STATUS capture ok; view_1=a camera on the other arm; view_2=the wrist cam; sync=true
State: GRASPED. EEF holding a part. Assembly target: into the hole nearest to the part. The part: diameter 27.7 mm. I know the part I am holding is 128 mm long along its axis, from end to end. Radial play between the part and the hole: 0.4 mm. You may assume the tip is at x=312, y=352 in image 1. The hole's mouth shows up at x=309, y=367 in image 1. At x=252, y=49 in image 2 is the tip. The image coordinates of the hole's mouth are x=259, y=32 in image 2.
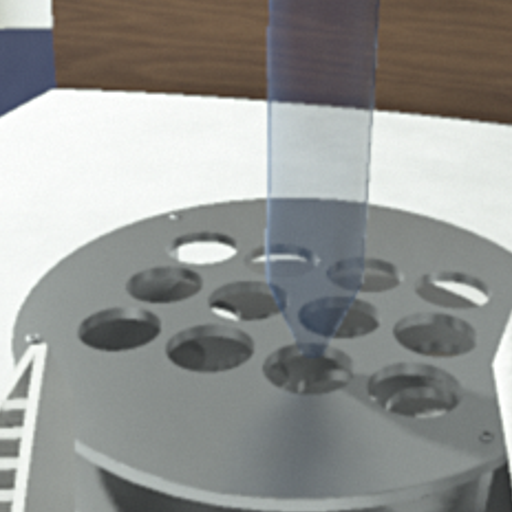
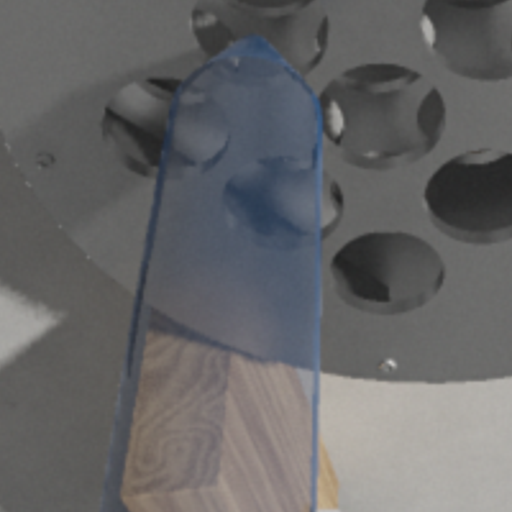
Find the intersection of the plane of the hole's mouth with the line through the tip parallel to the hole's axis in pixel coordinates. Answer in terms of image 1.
x=311, y=368
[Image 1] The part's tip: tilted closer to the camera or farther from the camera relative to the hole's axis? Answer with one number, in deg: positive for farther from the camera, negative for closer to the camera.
-0.6
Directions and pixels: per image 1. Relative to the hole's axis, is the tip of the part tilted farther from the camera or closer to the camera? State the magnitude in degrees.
0.6 degrees closer
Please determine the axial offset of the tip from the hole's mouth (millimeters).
6
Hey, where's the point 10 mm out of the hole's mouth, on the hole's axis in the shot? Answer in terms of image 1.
x=310, y=340
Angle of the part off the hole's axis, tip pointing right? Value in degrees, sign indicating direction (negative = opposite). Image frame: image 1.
-0.2
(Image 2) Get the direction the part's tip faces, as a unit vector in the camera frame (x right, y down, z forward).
[0.05, -0.82, 0.57]
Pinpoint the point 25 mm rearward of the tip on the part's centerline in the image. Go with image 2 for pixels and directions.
x=245, y=120
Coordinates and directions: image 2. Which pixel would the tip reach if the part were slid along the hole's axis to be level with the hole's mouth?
x=254, y=33
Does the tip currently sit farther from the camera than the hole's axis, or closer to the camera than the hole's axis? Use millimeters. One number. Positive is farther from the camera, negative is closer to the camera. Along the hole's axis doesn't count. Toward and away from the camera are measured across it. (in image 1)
-1
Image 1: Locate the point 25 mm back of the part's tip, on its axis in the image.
x=314, y=278
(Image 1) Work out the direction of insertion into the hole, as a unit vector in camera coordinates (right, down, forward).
[-0.03, 0.87, 0.49]
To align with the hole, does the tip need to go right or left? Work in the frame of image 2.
right
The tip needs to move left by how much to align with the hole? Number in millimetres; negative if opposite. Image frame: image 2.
-1
